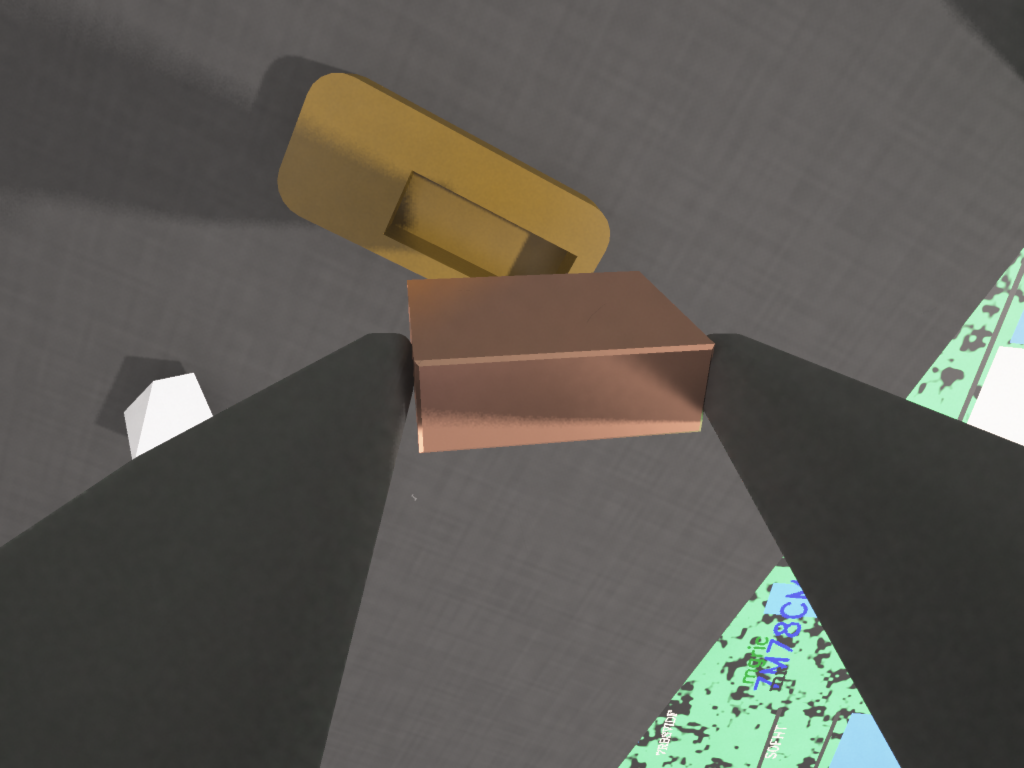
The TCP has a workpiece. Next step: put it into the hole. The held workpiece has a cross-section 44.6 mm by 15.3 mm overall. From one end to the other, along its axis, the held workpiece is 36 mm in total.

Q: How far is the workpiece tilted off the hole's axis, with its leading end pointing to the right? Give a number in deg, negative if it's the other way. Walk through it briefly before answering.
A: Leading end at (524, 312)
30 mm back along its center line: (558, 381)
If it were straight, that would be at (531, 370)
The difference has a component of 27.8 px to the right
At about 6.41 px/mm, that's 27.8 / 6.41 = 4.3 mm
Its rear end leans asin(4.3 / 30) = 8° that way, so its leading end points to the left
=> -8
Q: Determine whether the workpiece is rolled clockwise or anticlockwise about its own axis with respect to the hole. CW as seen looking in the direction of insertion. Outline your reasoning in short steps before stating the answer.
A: Across its leading end, its midline runs from (412, 317) to (631, 306)
Matched to the hole, that would run from (422, 267) to (615, 352)
So it's rolled about 27° anticlockwise
=> Anticlockwise
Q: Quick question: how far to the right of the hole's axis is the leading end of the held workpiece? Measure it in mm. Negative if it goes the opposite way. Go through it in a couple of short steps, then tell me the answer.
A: Leading end at (524, 312), hole at (481, 245)
Gap along the axis ≈ 48.5 mm
Pushed straight in, it lands at (517, 255)
Its miss has a component of 36.4 px to the right
Scale that way ≈ 3.87 px/mm
Offset = 36.4 / 3.87 = 9.4 mm
=> +9.4
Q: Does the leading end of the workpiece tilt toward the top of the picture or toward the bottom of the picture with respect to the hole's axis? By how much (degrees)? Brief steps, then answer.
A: Leading end at (524, 312)
30 mm back along its center line: (558, 381)
If it were straight, that would be at (531, 370)
The difference has a component of 11.8 px toward the bottom of the picture
At about 5.91 px/mm, that's 11.8 / 5.91 = 2.0 mm
Its rear end leans asin(2.0 / 30) = 4° that way, so its leading end points toward the top of the picture
=> Up, 4°
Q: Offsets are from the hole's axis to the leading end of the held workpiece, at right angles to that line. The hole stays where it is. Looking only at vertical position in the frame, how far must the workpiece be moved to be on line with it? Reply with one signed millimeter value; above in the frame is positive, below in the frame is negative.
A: +2.6 mm
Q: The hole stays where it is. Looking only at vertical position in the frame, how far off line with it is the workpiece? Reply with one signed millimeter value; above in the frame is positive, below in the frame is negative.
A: -2.6 mm
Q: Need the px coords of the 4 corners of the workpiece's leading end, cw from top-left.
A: (410, 281), (634, 273), (627, 339), (414, 350)
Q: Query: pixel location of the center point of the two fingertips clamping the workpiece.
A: (553, 363)
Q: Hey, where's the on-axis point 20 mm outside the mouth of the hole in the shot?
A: (479, 264)
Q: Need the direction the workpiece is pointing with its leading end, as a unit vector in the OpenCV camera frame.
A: [-0.16, -0.45, 0.88]
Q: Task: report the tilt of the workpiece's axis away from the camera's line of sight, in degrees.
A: 24°
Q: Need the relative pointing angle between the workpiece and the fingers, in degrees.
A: 9°
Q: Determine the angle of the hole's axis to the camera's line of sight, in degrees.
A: 12°
